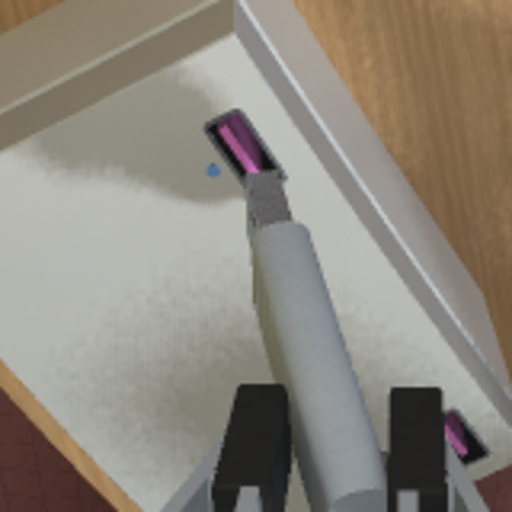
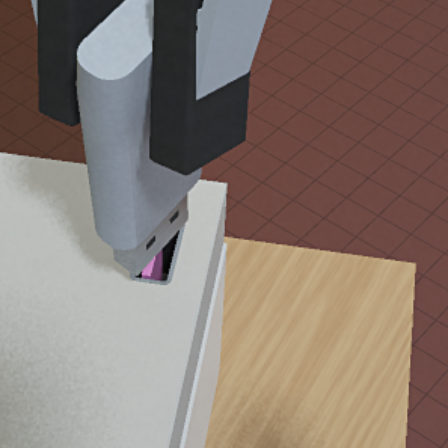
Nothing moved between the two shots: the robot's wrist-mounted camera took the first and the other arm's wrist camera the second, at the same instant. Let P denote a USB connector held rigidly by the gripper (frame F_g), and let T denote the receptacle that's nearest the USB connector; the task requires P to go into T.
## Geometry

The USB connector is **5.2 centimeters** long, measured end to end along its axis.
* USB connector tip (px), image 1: (261, 201)
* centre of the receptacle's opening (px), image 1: (245, 153)
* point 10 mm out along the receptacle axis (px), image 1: (246, 190)
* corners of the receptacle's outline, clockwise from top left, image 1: (206, 127), (238, 111), (284, 178), (253, 193)
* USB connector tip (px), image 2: (151, 239)
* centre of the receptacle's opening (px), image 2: (158, 249)
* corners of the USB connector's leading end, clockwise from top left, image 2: (165, 203), (189, 219), (136, 277), (112, 259)
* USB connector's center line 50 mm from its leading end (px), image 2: (139, 36)
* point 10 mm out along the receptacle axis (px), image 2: (158, 202)
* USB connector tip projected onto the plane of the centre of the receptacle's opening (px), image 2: (151, 270)
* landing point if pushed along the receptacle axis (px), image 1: (260, 176)
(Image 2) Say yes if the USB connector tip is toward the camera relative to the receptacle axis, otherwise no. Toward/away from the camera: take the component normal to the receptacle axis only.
yes
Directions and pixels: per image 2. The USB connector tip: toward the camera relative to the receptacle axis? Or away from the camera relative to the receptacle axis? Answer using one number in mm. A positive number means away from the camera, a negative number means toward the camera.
-4
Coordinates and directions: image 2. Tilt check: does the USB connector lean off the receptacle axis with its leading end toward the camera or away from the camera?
away
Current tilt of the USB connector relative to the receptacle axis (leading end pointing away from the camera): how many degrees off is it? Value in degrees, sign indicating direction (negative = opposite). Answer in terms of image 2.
+16
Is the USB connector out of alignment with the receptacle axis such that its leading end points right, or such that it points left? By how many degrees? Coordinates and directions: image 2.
right, 2°
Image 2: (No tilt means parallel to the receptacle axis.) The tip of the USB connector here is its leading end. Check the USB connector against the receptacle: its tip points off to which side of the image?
Right
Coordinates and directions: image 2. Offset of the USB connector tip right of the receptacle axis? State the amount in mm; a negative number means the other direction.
-1
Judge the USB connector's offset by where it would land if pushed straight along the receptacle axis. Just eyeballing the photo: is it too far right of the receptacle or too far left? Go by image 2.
It's too far left.
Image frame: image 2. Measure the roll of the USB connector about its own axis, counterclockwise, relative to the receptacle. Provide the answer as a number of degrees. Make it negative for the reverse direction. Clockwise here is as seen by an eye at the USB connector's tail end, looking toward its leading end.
-29
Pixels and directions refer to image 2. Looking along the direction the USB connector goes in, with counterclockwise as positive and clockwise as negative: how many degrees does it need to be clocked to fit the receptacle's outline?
29°
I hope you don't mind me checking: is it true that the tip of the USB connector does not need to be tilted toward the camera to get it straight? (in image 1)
Yes
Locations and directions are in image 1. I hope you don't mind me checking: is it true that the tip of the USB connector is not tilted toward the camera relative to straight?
No
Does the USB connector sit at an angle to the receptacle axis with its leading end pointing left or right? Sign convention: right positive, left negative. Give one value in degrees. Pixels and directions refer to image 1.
-9
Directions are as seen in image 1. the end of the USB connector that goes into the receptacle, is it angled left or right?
left
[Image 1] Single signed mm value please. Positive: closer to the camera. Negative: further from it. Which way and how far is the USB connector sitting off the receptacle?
-4
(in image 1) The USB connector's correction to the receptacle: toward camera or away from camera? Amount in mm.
Toward camera, 4 mm.
